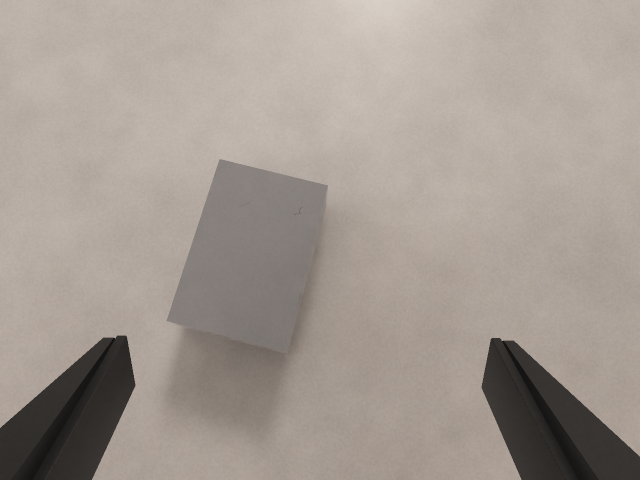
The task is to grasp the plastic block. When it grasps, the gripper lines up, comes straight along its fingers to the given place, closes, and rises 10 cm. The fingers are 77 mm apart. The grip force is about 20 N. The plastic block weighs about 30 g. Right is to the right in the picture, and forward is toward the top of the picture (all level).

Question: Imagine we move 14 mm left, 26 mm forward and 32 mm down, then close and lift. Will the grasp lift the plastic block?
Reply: Yes.
